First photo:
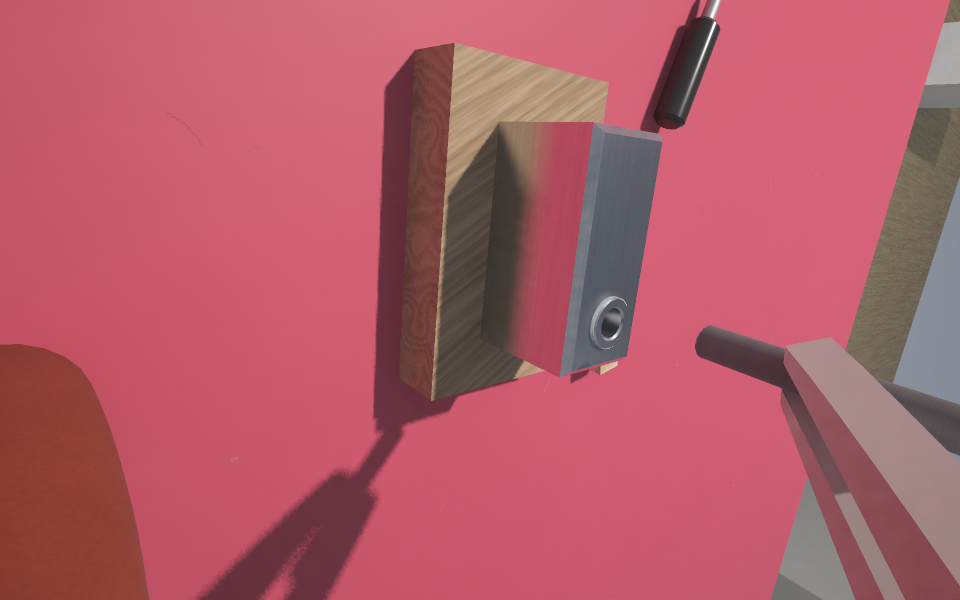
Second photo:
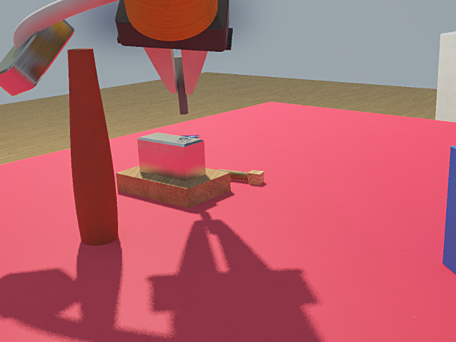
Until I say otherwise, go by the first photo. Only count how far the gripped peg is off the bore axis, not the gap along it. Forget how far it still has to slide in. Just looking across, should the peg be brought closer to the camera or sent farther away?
closer
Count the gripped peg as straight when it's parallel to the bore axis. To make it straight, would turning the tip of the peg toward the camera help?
Yes
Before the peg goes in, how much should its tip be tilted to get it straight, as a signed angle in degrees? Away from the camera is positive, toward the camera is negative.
-3.4°
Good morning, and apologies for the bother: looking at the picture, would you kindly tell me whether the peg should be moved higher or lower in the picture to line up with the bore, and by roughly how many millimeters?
Lower, by 3 mm
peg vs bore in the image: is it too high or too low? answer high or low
high
